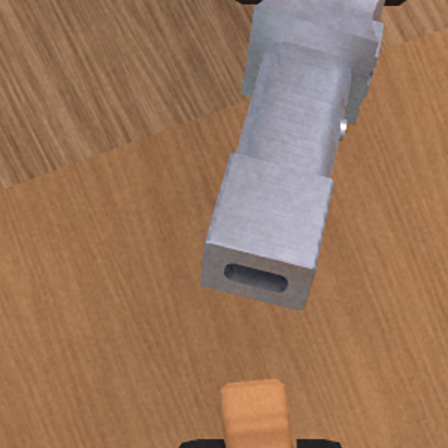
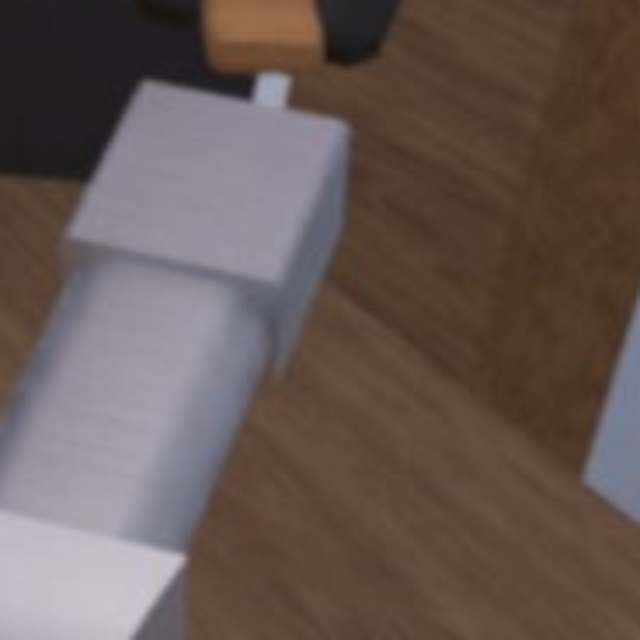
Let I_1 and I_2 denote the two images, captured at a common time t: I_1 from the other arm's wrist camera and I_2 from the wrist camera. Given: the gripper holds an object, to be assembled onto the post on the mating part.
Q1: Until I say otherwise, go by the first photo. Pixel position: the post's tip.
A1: [251, 382]

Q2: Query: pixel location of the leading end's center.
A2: [256, 278]

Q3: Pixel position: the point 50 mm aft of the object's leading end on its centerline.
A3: [304, 80]

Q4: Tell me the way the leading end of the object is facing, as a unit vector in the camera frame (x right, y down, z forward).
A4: [-0.13, 0.85, -0.51]

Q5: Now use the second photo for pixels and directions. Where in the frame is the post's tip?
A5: [267, 54]

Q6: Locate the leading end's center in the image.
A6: [242, 157]

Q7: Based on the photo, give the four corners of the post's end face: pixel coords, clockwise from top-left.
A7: [222, 40], [314, 44], [311, 69], [220, 64]

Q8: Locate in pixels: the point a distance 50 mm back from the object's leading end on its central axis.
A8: [47, 579]

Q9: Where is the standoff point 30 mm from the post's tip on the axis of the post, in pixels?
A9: [295, 187]

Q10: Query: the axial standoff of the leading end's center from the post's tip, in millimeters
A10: 18 mm

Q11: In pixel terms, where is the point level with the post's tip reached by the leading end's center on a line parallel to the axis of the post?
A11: [228, 78]

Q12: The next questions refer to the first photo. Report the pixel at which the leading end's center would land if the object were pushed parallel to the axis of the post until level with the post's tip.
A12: [269, 384]

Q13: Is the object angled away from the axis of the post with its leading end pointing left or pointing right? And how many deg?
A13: left, 16.8 degrees

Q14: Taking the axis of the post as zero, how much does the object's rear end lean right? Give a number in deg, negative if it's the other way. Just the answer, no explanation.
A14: +16.8

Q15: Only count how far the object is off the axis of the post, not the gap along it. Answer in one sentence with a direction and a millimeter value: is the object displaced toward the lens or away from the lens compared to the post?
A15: It is displaced 3 mm away from the lens.

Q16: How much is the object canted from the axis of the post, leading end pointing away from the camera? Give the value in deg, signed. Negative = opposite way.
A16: -21.3

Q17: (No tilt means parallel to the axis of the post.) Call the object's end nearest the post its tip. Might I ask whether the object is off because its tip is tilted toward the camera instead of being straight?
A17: Yes

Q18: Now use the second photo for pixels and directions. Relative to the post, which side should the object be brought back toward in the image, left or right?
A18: Right

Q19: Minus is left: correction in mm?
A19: 4 mm
